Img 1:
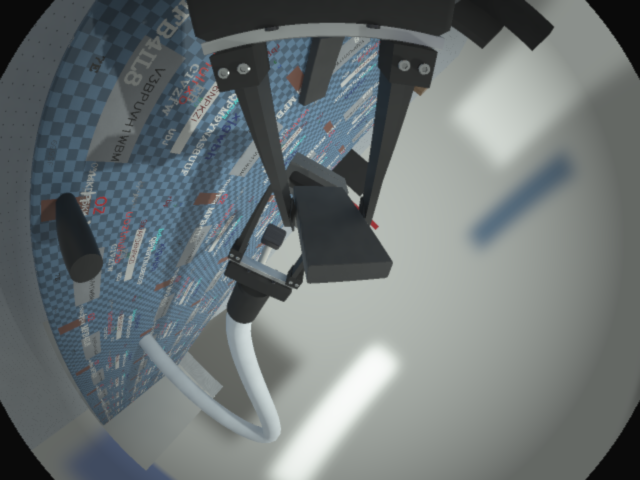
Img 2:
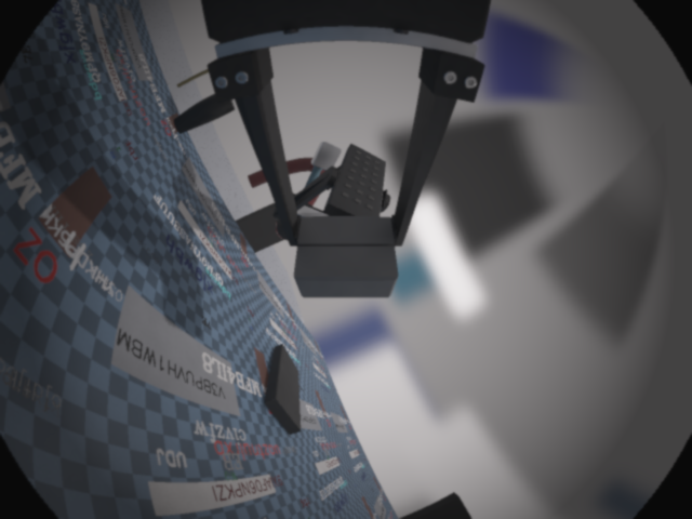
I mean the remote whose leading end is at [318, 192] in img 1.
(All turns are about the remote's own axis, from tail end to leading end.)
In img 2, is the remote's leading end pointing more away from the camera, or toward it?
Toward
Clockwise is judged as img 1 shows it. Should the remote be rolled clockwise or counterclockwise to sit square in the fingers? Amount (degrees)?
7.0° counterclockwise
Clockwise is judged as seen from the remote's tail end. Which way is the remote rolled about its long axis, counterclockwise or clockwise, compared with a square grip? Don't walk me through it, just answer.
Clockwise
